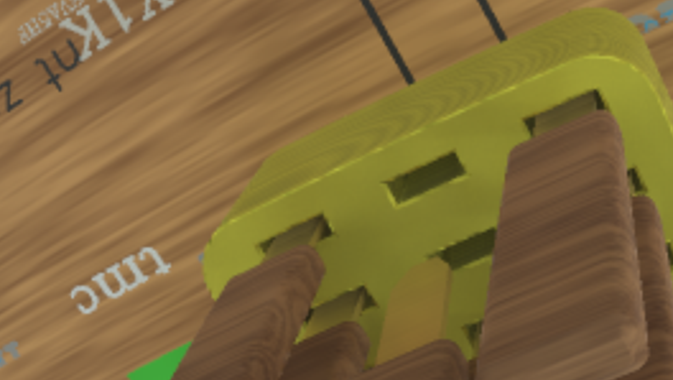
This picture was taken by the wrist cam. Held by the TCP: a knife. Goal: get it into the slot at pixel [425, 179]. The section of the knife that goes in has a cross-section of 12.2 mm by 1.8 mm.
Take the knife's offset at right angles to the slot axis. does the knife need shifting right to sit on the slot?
no
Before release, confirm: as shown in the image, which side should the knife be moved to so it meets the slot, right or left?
Left
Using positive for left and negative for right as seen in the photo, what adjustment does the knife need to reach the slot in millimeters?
+5 mm
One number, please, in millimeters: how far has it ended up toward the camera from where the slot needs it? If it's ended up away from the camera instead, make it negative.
-12 mm
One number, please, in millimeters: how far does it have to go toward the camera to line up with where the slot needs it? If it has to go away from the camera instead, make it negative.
+12 mm
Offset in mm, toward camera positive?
-12 mm
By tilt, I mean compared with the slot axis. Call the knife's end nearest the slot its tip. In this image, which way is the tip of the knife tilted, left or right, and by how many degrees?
Left, 2 degrees
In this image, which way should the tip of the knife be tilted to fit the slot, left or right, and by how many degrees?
Right, 2 degrees
